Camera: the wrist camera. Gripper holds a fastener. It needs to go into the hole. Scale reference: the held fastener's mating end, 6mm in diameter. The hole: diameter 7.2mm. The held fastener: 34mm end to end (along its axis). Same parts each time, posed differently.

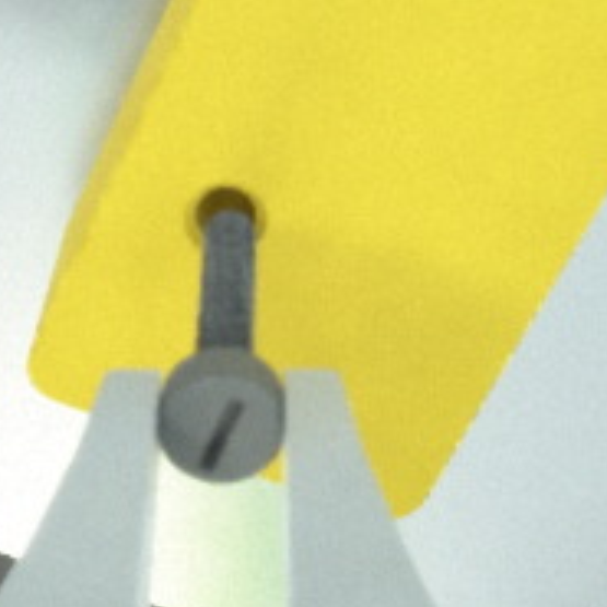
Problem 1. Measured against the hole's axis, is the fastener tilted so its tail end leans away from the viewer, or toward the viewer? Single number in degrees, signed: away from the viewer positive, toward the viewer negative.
0

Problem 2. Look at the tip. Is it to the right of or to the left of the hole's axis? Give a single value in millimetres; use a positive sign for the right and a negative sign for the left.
1

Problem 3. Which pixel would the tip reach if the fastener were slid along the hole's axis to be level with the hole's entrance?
(229, 232)

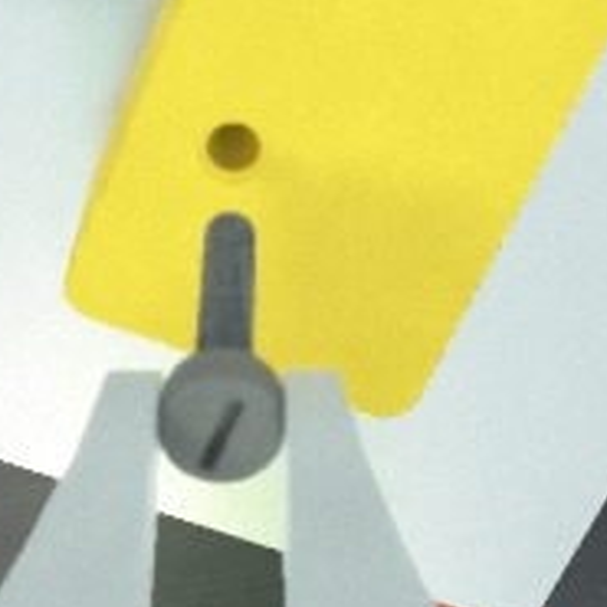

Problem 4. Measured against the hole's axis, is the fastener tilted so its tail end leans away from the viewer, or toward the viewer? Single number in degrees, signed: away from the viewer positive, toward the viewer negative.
0

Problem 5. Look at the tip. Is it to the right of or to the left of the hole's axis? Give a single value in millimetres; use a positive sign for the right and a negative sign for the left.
0

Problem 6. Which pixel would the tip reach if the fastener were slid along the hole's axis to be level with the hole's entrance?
(233, 151)

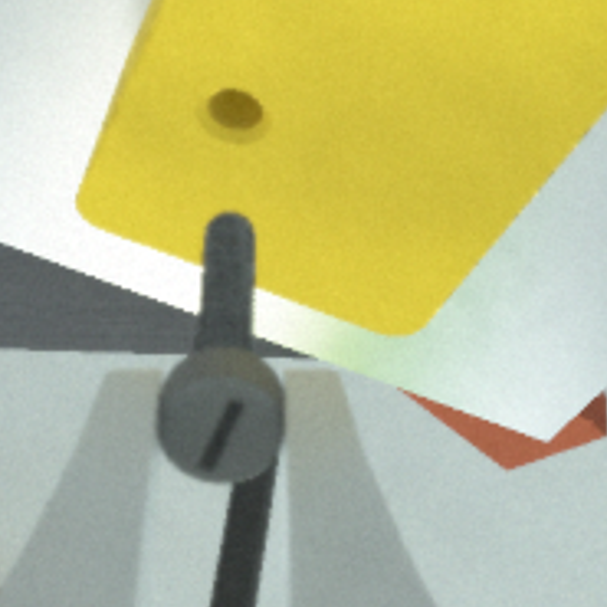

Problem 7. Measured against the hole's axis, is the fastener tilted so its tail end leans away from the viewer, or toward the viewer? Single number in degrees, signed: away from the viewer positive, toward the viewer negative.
-21

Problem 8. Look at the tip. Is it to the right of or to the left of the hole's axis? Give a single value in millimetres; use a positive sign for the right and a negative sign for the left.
3

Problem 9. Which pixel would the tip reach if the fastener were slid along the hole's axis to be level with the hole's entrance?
(253, 129)

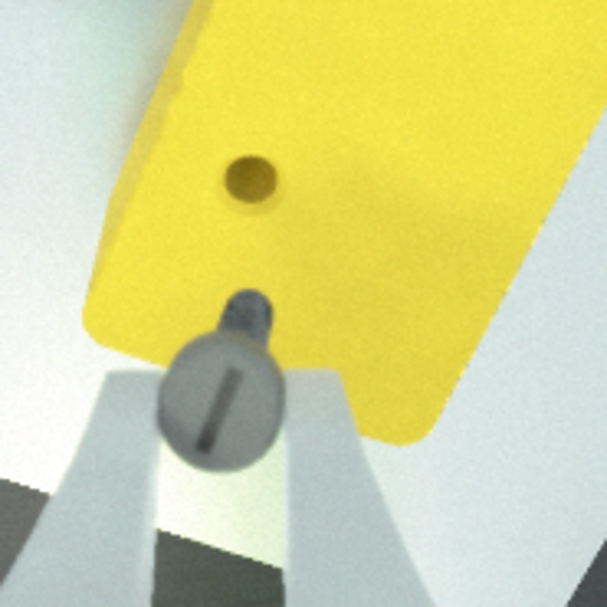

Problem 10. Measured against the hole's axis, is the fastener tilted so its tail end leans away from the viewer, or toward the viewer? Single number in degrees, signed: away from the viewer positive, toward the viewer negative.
-20

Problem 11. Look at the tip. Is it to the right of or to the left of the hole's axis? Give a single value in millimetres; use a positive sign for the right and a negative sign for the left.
0

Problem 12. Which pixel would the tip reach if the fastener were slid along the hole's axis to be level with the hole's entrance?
(250, 215)

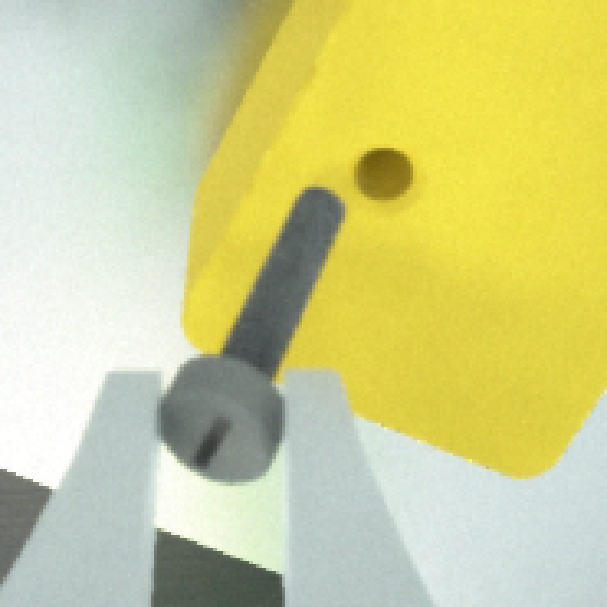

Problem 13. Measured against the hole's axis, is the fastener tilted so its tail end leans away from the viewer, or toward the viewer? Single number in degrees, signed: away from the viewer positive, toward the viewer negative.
7

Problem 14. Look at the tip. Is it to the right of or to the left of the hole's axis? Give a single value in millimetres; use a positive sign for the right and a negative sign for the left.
-8

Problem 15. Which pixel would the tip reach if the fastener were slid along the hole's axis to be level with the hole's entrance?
(318, 177)

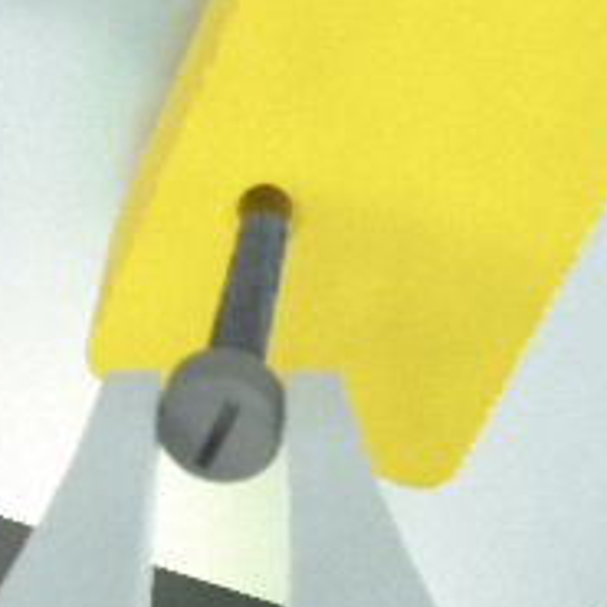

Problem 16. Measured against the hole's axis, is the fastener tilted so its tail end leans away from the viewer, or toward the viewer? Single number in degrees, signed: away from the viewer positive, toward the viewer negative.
0

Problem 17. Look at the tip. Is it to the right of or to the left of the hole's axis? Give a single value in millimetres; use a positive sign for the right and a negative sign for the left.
0

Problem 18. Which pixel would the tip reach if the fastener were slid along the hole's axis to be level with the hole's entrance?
(262, 186)

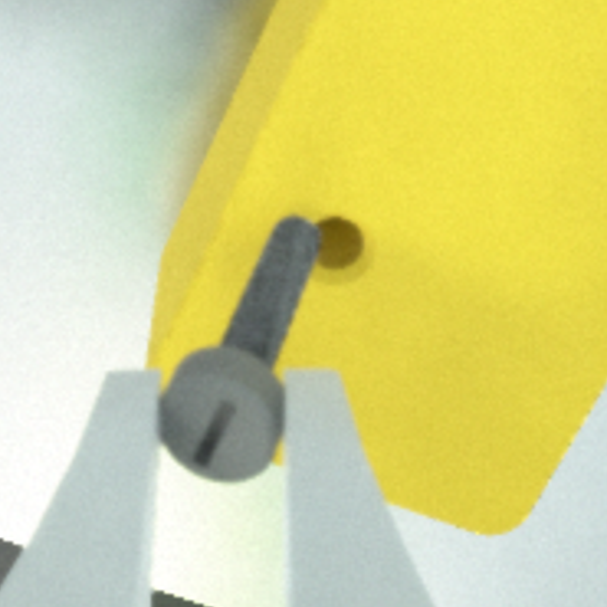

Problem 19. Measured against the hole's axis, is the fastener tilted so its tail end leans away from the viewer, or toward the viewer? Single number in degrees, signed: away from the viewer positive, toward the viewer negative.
-1

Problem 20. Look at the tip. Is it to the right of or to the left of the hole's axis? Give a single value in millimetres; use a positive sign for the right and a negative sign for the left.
-4

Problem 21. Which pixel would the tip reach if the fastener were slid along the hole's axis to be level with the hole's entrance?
(295, 221)

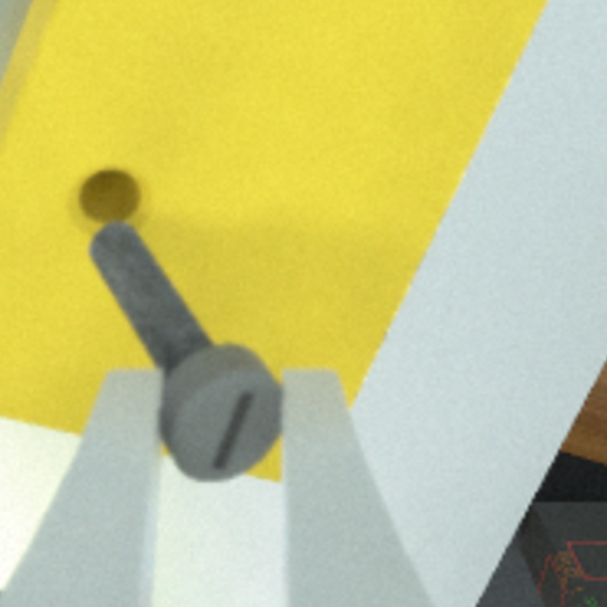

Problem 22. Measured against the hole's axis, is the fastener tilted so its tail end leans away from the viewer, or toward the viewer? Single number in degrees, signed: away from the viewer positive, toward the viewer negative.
0

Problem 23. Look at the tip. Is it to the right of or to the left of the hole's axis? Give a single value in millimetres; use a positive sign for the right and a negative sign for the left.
0

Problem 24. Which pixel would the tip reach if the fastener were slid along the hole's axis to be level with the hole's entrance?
(112, 228)
